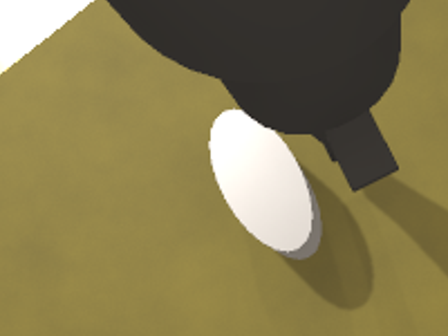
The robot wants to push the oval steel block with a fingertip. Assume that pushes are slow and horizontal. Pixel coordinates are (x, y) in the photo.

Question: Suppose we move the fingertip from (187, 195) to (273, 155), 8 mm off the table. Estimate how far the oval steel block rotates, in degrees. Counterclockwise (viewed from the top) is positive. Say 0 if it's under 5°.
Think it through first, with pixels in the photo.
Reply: In the photo, it goes mostly right.
The center of mass is at (268, 188). Projected to the push's height, it's at (273, 192).
The push's line passes above the center of mass.
Pushing right, above the center of mass, turns it clockwise.
Answer: -36
